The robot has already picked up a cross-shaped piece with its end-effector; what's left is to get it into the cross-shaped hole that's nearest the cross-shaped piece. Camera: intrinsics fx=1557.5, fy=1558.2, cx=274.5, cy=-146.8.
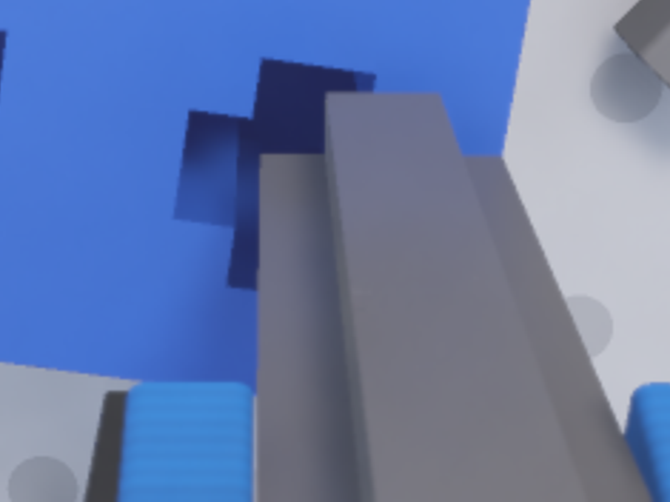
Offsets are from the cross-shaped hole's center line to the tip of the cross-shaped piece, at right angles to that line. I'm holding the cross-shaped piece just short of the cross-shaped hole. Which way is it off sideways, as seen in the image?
Right.
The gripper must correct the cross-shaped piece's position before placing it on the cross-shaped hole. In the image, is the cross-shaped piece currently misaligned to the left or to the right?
To the right
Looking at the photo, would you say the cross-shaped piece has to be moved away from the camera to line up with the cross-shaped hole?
No
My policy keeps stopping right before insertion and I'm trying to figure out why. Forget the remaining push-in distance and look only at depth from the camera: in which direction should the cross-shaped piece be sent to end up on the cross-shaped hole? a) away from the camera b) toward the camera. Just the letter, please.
b
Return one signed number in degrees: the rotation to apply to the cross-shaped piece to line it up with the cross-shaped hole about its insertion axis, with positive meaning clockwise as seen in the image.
8
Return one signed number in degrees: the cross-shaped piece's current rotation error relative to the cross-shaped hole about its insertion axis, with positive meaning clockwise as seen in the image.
-8
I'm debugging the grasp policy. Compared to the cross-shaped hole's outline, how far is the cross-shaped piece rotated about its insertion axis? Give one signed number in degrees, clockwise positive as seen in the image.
-8°
